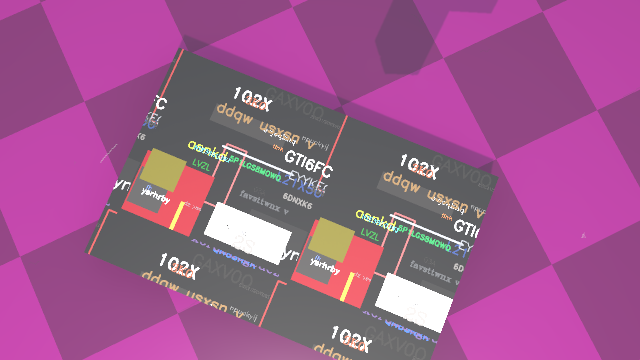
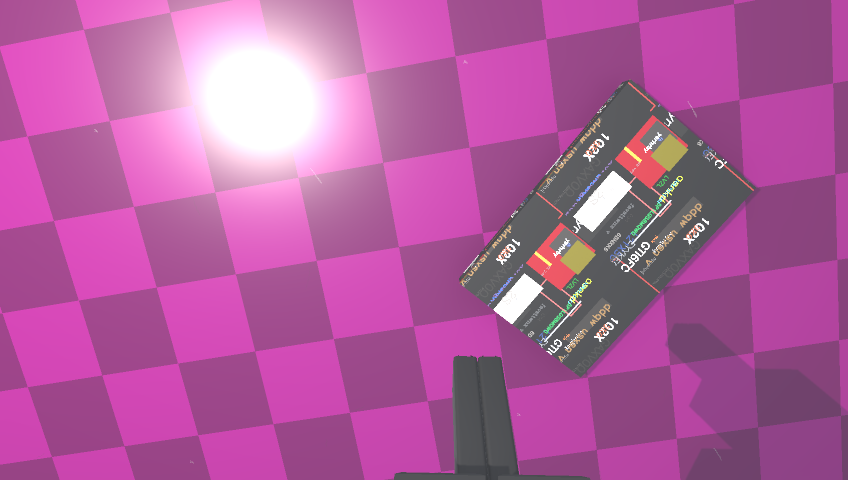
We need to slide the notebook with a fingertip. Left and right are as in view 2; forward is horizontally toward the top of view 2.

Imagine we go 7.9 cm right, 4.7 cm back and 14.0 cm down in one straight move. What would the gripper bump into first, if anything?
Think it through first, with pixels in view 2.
Path of the gripper's tip: (475, 370) to (602, 336)
Height above the table: 17.5 cm to 3.5 cm
Nothing is in the way.
Answer: Nothing
